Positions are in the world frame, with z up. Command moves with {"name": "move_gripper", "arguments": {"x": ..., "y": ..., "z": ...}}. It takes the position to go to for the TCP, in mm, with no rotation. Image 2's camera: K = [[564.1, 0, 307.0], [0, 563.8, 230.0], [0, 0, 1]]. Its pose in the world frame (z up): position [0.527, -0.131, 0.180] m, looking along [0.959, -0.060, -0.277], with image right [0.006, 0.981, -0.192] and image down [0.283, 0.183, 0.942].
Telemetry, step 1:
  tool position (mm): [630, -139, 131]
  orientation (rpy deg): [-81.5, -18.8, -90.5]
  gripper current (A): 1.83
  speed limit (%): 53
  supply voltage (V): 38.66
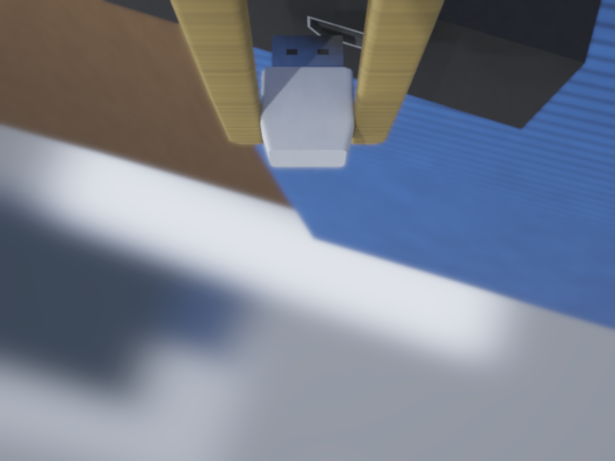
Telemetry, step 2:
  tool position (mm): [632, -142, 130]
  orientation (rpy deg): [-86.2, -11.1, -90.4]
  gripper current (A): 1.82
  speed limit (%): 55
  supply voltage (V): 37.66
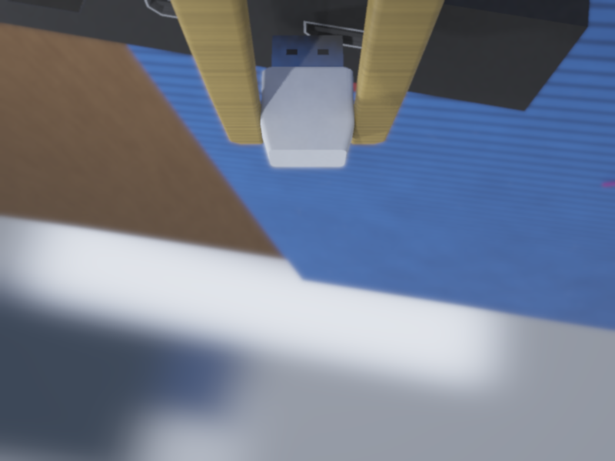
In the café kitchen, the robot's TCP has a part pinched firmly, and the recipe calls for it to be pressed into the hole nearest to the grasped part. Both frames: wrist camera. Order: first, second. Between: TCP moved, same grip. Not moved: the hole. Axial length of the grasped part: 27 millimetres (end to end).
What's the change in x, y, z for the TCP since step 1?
[2, -3, -1]
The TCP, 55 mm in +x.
{"name": "move_gripper", "arguments": {"x": 687, "y": -142, "z": 130}}
